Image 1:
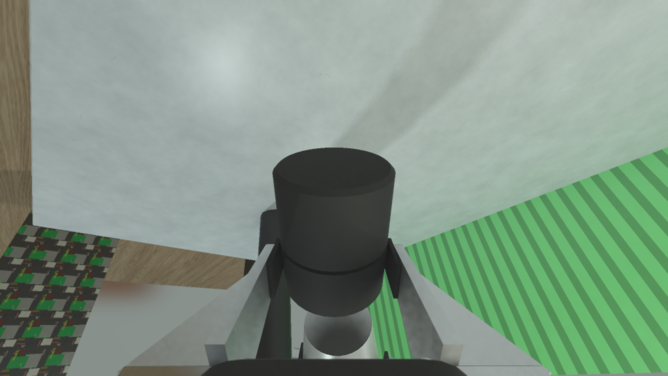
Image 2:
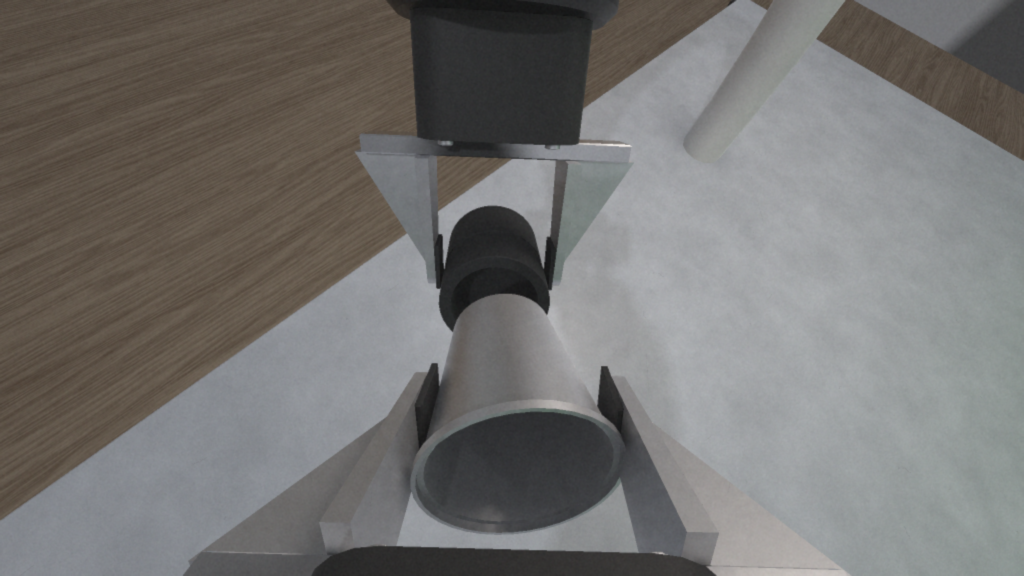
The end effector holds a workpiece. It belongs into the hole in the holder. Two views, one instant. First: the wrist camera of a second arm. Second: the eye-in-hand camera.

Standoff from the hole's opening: 23.5 mm
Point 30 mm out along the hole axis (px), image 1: (333, 319)
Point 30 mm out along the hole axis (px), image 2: (496, 359)
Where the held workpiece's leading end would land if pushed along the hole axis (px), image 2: (500, 293)
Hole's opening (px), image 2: (494, 305)

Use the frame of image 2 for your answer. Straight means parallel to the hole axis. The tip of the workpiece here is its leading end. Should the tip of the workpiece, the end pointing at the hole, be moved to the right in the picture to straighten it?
Yes
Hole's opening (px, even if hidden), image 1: (333, 274)

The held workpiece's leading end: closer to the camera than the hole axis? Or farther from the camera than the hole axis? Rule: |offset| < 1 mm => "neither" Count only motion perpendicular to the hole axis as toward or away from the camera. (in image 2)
Closer
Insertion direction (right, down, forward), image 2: [-0.06, -0.54, 0.84]
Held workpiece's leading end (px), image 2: (502, 333)
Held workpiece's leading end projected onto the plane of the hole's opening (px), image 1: (338, 283)
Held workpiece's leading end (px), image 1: (337, 320)
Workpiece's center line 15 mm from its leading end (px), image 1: (339, 340)
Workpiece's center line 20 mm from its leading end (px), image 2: (508, 379)
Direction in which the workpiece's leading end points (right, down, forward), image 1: [-0.05, -0.89, -0.45]

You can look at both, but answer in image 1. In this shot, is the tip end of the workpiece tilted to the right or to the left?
It's tilted to the left.

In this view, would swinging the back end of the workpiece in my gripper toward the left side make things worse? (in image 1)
No

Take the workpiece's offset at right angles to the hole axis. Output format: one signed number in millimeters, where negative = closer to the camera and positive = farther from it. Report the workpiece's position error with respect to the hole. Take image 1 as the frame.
-5.4

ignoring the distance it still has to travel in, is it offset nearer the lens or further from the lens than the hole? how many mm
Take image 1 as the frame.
nearer the lens, 5.4 mm
